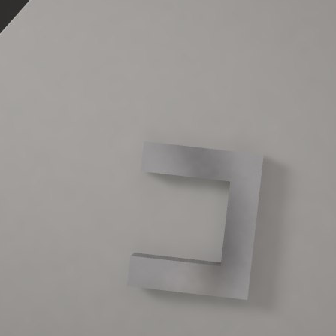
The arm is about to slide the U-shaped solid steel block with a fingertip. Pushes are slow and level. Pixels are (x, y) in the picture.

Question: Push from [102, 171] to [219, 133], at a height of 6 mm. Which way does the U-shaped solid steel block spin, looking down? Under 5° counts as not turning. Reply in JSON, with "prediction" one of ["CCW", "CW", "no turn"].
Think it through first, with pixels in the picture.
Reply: In the picture, it goes mostly right.
The center of mass is at [207, 220].
The push's line passes above the center of mass.
Pushing right, above the center of mass, turns it clockwise.
Answer: {"prediction": "CW"}
